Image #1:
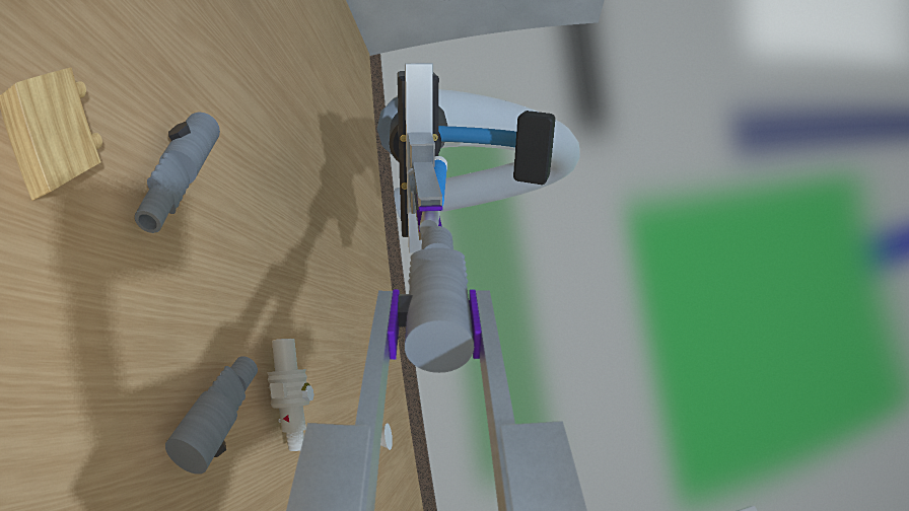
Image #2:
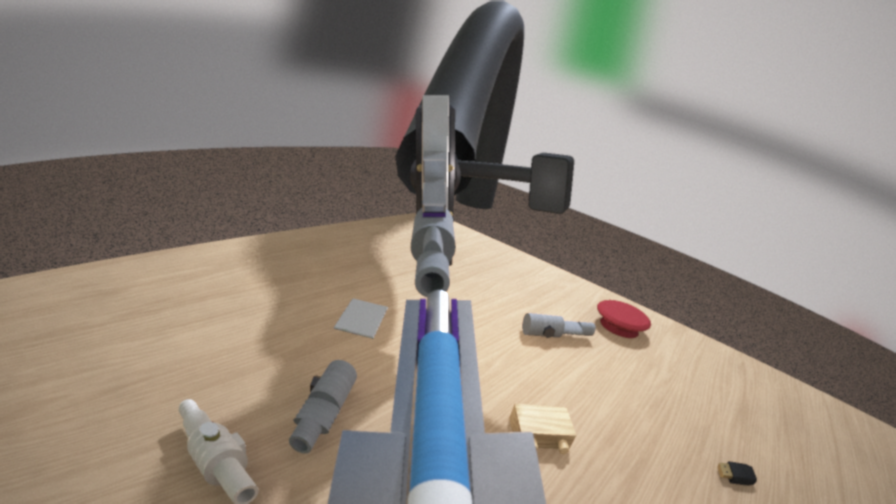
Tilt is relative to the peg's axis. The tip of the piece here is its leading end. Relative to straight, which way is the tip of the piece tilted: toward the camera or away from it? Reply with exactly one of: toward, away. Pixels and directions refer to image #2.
away
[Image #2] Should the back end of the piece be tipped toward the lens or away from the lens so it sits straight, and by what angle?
Away from the lens, 3.0°
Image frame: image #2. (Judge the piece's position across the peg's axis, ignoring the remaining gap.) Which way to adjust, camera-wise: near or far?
Far.
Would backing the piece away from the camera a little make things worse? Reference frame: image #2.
No
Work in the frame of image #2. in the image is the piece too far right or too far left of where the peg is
too far left
